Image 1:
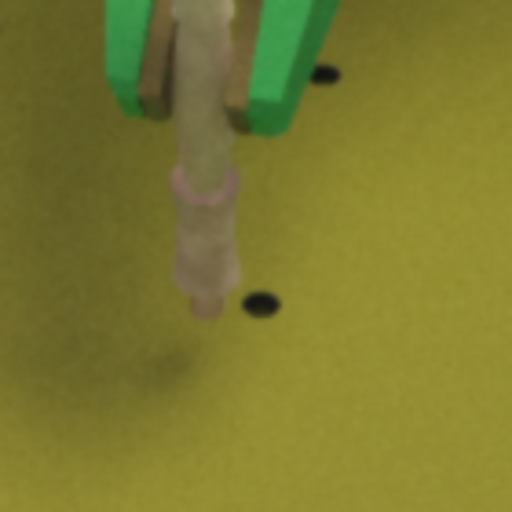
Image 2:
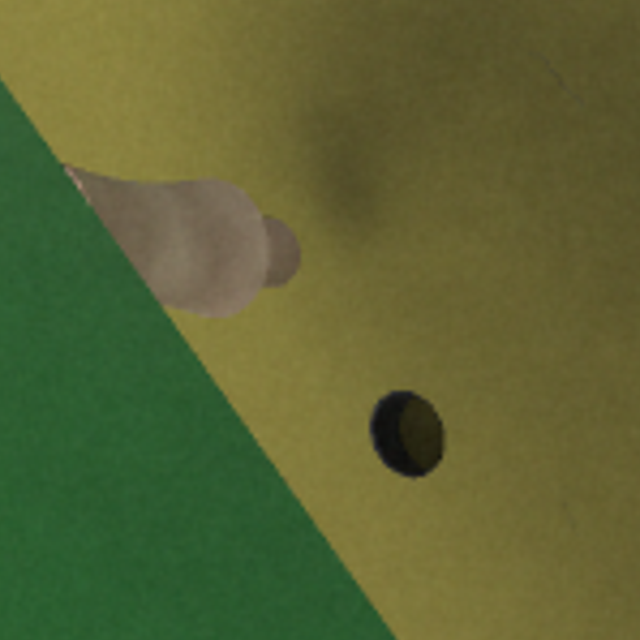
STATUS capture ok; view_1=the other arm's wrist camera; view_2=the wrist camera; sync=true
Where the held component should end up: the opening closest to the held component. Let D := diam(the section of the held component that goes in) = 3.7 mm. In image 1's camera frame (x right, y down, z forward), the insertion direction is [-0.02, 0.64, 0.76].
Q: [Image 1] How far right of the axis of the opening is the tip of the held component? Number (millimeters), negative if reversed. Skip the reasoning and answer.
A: -6
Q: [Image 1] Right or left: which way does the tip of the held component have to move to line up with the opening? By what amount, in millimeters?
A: 6 mm right
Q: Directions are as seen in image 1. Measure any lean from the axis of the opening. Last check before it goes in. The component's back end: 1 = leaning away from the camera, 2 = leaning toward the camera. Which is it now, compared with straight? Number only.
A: 2
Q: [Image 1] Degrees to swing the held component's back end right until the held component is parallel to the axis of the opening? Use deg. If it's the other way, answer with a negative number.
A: -0.1
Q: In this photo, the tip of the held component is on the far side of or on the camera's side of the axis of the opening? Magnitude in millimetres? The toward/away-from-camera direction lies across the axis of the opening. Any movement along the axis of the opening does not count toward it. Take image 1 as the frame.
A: 8 mm to the camera's side
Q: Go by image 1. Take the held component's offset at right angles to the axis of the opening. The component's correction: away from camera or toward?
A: Away from the camera.
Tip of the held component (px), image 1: (207, 308)
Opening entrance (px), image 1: (261, 304)
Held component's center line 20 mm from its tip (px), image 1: (205, 170)
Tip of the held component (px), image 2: (272, 252)
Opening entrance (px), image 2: (406, 433)
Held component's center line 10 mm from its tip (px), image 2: (153, 242)
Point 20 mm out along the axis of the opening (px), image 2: (178, 443)
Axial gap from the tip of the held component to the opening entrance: 7 mm
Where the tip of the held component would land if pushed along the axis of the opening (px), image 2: (343, 257)
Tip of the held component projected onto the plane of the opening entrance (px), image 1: (207, 353)
